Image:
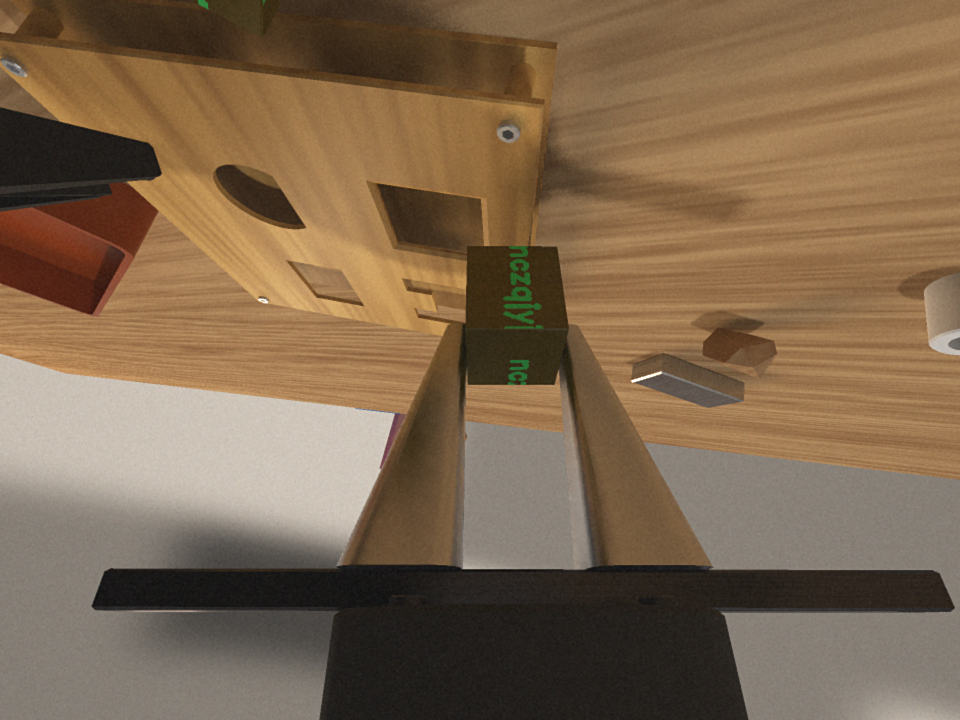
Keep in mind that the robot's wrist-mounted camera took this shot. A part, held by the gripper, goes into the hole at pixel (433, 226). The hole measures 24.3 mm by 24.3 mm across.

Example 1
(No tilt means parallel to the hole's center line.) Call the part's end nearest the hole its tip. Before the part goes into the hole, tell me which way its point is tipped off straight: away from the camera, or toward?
Away
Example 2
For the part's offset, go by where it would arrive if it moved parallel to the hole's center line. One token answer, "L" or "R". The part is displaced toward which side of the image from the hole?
R
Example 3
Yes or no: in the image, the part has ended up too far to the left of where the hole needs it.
No
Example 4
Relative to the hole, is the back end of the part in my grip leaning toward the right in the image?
Yes
